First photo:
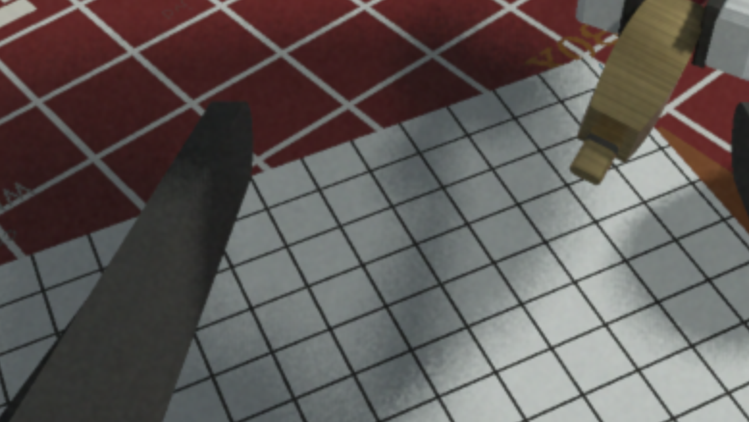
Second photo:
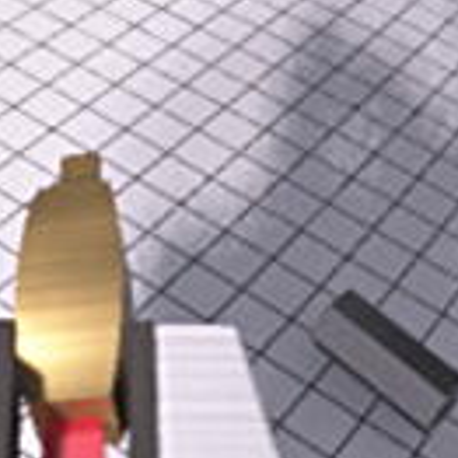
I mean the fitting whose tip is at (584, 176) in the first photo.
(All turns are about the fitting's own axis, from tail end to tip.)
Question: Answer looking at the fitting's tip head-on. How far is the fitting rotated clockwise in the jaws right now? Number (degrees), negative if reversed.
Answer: 10
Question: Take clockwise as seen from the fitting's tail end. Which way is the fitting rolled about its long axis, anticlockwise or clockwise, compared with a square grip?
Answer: Anticlockwise
